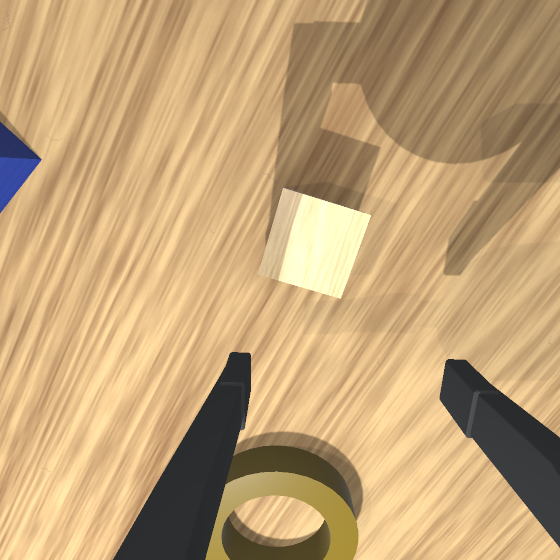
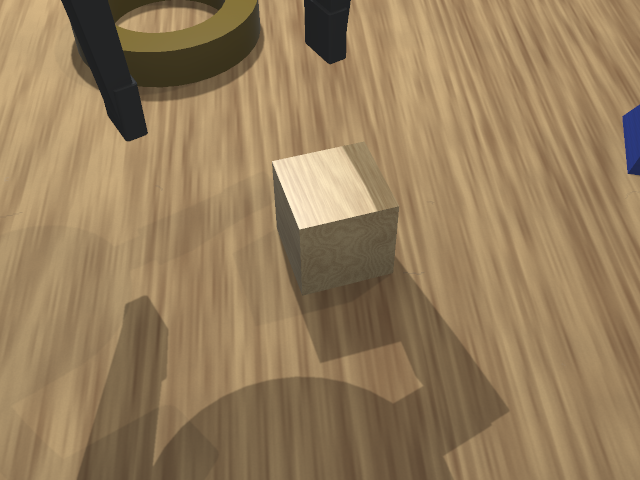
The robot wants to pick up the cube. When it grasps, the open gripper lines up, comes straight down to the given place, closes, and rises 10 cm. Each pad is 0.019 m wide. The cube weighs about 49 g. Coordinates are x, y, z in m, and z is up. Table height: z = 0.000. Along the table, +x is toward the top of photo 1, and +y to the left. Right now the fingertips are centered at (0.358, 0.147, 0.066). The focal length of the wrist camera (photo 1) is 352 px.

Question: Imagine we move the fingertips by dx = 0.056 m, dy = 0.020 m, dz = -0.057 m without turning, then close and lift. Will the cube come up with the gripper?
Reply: Yes
